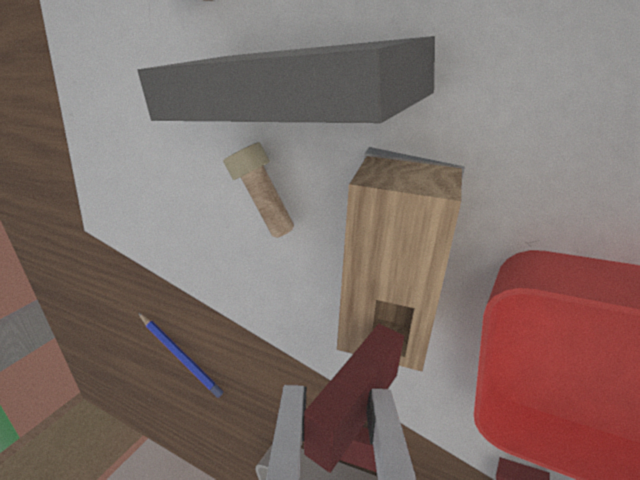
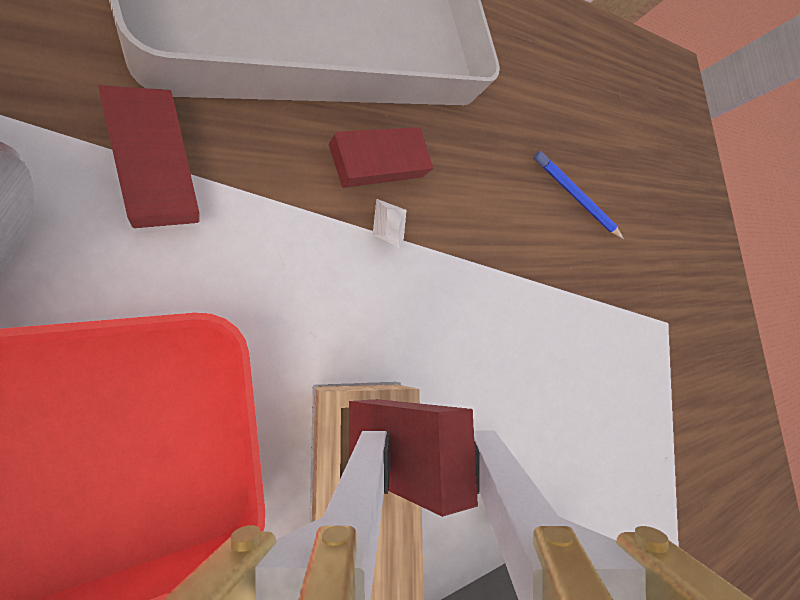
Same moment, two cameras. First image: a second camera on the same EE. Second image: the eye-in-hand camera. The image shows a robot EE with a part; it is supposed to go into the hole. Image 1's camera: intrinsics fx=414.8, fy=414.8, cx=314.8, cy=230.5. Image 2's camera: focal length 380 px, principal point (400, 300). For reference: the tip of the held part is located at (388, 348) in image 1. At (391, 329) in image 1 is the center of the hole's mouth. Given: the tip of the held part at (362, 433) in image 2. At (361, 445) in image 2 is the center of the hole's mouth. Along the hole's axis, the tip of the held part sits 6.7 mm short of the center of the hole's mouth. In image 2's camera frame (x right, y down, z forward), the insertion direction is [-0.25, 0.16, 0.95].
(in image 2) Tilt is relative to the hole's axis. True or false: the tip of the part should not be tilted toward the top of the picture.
False
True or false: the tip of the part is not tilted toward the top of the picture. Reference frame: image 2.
True
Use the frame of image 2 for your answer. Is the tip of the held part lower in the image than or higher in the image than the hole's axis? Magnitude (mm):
Higher, 6 mm
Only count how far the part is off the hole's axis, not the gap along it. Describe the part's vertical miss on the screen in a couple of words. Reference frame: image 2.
Too far up
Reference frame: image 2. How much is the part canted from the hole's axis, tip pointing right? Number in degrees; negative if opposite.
-18
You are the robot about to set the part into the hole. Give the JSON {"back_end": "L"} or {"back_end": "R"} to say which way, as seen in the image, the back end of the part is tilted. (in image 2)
{"back_end": "R"}
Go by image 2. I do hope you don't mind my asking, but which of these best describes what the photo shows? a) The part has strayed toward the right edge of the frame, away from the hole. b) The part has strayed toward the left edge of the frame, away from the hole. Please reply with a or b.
b
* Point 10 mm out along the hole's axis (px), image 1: (387, 344)
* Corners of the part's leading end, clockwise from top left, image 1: (380, 324), (403, 335), (396, 372), (375, 361)
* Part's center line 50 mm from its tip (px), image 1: (326, 431)
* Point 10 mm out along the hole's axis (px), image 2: (365, 451)
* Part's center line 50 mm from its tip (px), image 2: (445, 456)
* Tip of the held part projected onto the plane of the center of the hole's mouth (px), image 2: (360, 431)
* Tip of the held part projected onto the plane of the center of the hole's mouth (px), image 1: (391, 338)
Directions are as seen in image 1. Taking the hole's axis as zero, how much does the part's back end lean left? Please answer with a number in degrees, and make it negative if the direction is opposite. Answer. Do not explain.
18
